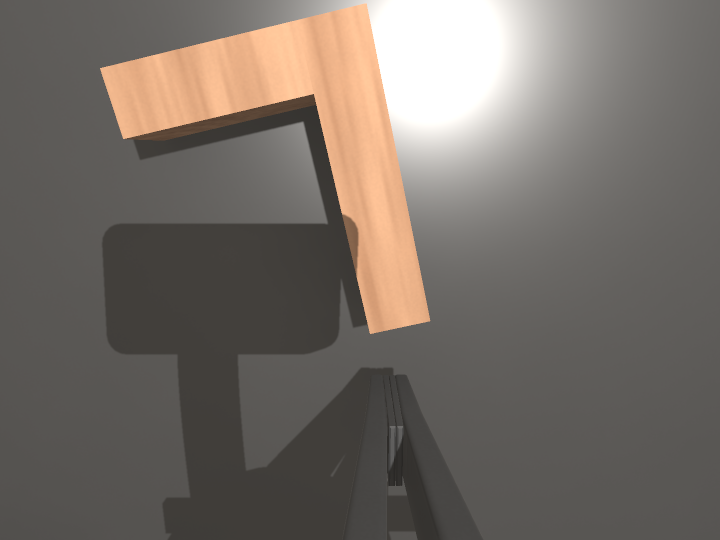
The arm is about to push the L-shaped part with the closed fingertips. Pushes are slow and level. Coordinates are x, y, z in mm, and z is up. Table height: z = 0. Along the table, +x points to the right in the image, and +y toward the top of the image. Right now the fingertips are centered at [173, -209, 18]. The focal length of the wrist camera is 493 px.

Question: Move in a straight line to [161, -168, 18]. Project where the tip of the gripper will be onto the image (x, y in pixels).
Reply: [350, 276]

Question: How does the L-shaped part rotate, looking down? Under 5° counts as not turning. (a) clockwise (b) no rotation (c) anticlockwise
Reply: b
